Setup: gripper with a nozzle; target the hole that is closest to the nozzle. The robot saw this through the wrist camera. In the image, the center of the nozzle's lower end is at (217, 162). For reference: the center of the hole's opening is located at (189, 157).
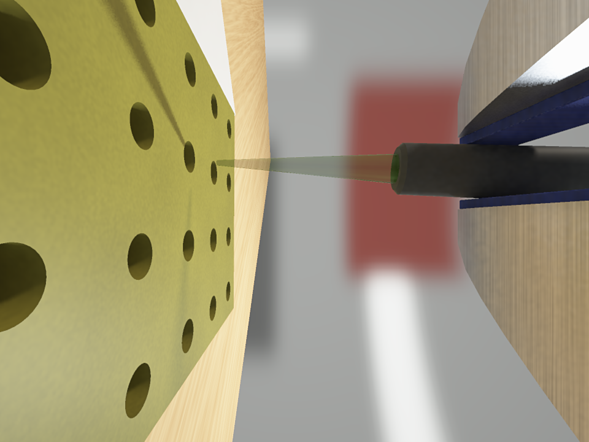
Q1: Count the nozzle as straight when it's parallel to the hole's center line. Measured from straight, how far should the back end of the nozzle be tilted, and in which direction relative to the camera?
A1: 7.7°, away from the camera
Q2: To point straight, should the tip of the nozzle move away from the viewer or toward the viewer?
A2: toward
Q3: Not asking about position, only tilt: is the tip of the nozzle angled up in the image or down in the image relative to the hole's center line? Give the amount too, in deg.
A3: 1.8° up
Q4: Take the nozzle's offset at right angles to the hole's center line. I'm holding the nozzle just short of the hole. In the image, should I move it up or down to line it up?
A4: up
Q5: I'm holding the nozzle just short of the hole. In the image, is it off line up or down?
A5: down
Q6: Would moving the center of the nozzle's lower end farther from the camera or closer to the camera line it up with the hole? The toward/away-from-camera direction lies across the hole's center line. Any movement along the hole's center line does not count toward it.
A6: Closer
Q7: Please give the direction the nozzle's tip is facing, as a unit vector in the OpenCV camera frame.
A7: [-0.99, -0.06, 0.12]
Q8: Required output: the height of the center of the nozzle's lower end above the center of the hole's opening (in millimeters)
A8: 6.5
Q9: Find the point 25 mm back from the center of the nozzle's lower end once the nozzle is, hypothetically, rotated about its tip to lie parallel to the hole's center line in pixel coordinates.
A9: (316, 162)
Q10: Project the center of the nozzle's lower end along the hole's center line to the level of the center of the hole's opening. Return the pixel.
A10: (191, 162)
